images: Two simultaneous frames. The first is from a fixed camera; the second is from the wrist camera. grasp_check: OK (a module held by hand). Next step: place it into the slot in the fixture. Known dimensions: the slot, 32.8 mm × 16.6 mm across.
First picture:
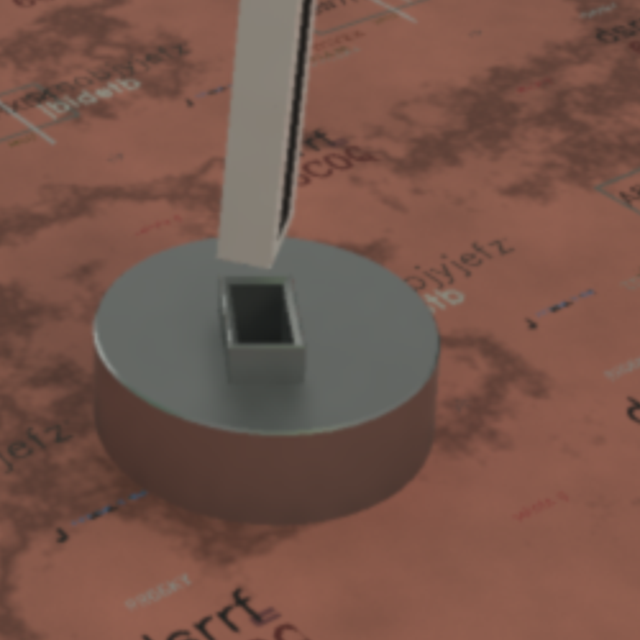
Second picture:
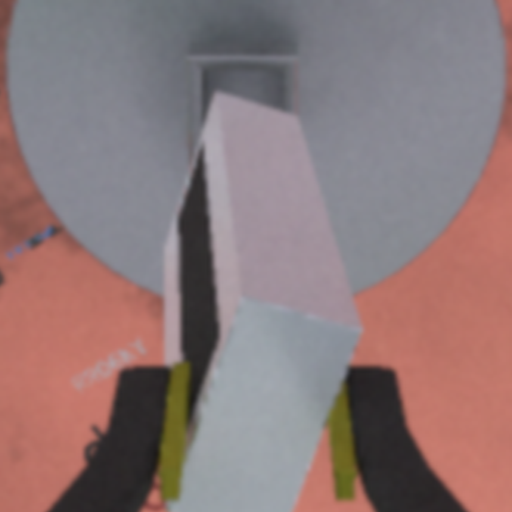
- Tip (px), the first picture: (255, 237)
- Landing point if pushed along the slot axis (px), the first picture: (253, 307)
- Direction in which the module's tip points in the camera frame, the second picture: [-0.06, -0.37, 0.93]
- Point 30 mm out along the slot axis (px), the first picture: (264, 223)
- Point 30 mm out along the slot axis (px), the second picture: (241, 198)
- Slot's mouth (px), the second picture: (243, 150)
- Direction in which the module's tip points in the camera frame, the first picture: [-0.04, 0.92, 0.39]
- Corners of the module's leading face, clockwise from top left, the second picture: (215, 90), (297, 115), (243, 269), (164, 246)

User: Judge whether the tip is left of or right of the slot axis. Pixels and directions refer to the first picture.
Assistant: Left

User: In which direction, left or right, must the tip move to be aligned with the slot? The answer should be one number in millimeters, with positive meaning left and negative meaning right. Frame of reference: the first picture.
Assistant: -2
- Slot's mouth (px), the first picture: (261, 309)

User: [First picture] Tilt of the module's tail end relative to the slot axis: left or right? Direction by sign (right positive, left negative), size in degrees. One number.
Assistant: 3

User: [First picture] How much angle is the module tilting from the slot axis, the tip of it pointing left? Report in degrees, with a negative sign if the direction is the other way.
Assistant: 3

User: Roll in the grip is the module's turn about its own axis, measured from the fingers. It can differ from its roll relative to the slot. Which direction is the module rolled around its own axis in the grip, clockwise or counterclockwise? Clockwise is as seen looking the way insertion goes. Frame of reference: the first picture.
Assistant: Clockwise
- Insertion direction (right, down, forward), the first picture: [0.02, 0.92, 0.39]
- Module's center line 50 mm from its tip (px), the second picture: (243, 282)

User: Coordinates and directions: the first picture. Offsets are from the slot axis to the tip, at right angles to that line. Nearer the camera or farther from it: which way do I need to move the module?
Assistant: Nearer the camera.

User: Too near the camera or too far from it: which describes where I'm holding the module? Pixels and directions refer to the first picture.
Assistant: Too far from it.

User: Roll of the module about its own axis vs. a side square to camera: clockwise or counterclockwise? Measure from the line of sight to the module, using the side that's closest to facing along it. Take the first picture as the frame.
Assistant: Clockwise
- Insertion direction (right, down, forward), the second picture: [0.00, -0.37, 0.93]
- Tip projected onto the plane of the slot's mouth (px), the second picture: (232, 144)
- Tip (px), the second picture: (230, 182)
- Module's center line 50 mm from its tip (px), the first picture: (270, 88)

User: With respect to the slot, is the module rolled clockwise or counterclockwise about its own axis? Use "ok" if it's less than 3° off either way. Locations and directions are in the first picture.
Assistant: Clockwise

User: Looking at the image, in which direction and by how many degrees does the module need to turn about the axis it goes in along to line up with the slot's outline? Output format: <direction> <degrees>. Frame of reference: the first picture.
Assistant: counterclockwise 18
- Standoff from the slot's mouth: 25 mm

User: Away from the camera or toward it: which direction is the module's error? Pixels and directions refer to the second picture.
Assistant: Toward the camera.

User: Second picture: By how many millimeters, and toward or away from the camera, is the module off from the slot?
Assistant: 1 mm toward the camera.
